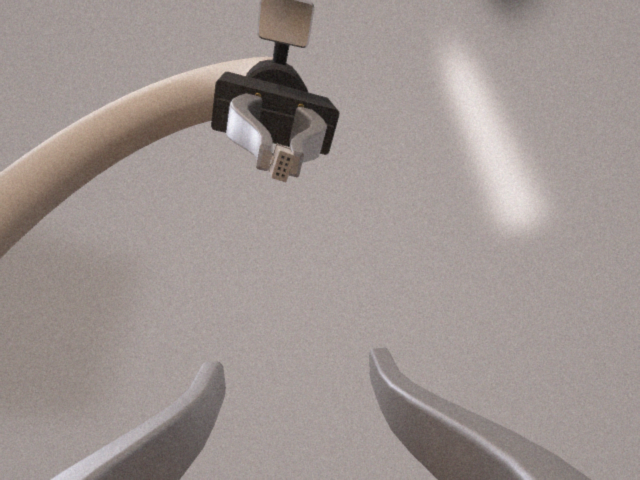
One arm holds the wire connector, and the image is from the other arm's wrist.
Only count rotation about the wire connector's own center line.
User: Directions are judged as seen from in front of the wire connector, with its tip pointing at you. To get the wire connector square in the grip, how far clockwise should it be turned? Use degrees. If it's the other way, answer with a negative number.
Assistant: -7
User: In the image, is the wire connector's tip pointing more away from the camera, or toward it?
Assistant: toward
